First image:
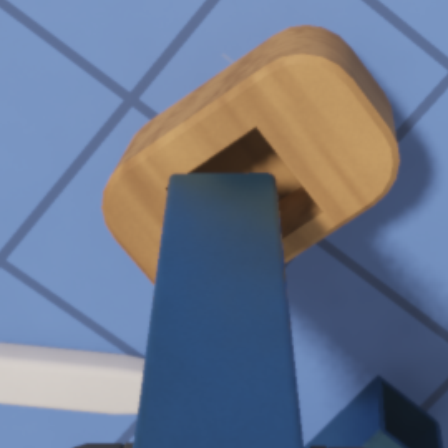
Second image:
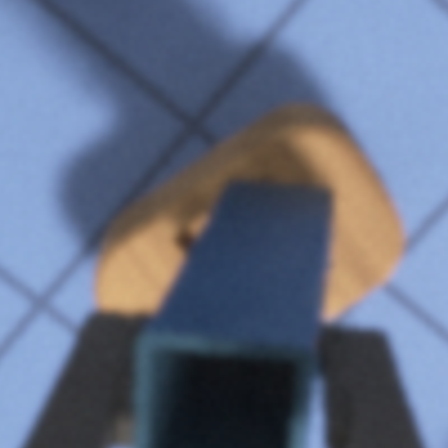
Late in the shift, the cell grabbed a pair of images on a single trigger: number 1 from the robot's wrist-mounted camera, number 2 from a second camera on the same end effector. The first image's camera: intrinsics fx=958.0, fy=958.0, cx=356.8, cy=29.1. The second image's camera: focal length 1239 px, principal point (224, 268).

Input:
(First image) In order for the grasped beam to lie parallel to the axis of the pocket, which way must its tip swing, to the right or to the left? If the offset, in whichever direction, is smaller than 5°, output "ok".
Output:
Right
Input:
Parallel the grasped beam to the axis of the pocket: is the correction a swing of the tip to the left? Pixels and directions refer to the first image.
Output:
No
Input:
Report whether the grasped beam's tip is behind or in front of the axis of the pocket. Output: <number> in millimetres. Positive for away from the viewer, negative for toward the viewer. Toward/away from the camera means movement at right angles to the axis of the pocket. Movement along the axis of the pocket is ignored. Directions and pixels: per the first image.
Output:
4
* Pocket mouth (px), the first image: (244, 200)
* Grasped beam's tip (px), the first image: (221, 220)
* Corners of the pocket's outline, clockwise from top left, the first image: (164, 188), (256, 126), (323, 212), (233, 271)
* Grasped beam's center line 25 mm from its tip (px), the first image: (220, 294)
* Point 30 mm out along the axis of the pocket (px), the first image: (226, 280)
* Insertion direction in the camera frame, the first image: [-0.02, -0.26, 0.97]
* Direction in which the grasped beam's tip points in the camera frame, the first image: [-0.13, -0.30, 0.95]
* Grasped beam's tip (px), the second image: (277, 236)
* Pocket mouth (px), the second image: (253, 252)
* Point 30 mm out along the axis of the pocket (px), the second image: (256, 309)
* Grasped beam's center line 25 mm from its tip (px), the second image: (265, 275)
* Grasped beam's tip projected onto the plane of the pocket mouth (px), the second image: (277, 234)
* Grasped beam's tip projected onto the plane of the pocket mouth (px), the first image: (222, 217)
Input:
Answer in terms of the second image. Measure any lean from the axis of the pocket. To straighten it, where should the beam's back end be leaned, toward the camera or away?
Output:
It should be leaned away from the camera.
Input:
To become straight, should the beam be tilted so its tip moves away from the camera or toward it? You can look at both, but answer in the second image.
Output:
It should be tilted so its tip moves toward the camera.
